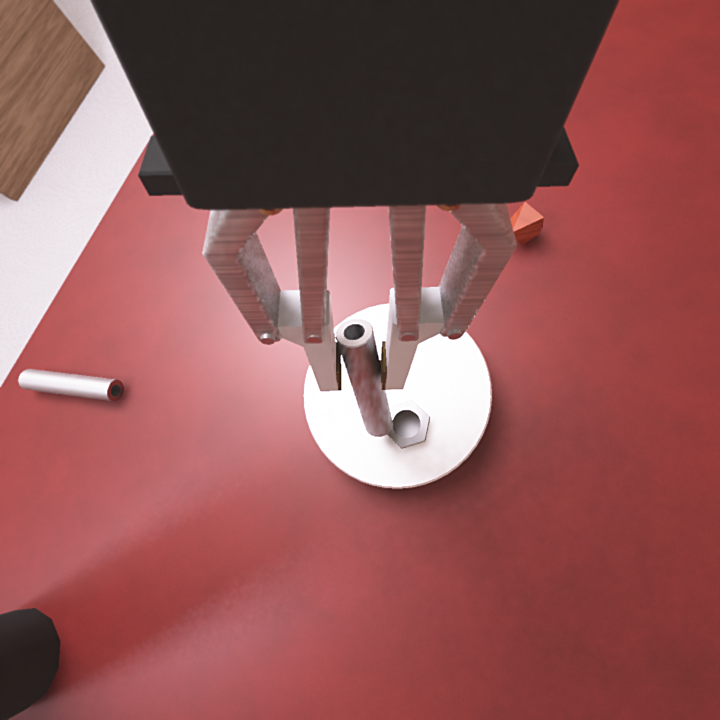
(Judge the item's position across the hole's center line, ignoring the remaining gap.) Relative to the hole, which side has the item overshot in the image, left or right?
Left

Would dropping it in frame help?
No

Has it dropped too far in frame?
Yes

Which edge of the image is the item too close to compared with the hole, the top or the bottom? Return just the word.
bottom

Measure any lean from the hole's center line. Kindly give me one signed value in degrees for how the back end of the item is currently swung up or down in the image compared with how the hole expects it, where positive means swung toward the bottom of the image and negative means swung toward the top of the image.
-22°

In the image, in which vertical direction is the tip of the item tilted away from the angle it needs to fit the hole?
Down
